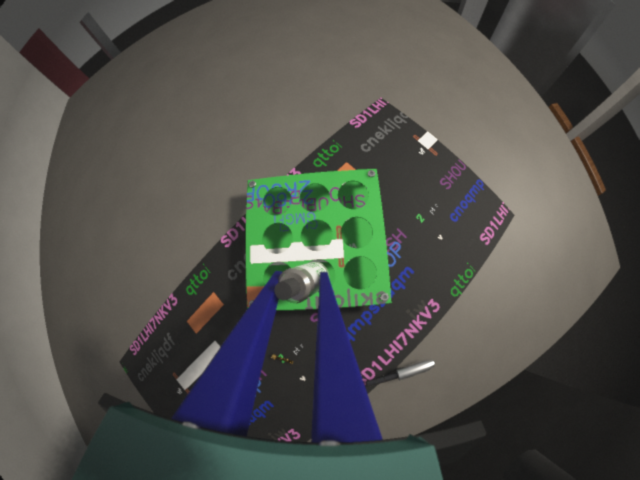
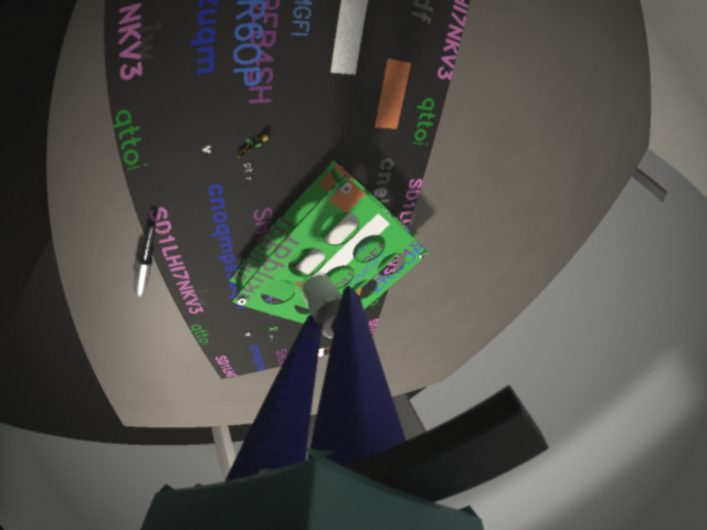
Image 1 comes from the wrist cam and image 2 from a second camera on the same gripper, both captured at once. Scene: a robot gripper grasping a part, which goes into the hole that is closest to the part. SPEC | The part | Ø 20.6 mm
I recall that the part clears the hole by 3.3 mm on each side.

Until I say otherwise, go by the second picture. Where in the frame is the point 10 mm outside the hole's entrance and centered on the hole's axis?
[311, 272]

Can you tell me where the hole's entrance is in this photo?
[307, 263]

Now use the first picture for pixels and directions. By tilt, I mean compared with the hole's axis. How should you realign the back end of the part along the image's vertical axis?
Tilt it up

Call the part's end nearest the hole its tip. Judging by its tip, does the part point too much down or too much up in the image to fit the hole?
up

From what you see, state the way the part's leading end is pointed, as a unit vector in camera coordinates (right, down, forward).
[0.27, -0.02, 0.96]

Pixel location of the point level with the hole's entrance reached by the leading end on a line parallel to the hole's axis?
[318, 277]

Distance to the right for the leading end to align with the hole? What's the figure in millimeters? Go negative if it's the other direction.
-0.1

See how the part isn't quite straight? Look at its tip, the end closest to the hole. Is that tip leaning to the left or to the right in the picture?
Right

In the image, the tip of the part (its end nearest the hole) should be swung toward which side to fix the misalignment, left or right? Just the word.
left

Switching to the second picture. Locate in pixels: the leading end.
[314, 284]

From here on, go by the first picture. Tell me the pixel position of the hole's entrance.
[318, 275]

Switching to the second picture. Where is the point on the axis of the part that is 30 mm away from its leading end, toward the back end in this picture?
[330, 310]

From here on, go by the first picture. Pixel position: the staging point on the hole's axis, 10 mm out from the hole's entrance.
[317, 274]

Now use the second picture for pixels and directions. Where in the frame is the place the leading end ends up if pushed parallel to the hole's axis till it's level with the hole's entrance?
[305, 262]

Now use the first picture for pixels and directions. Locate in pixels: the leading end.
[316, 275]

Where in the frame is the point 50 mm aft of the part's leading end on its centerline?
[287, 288]
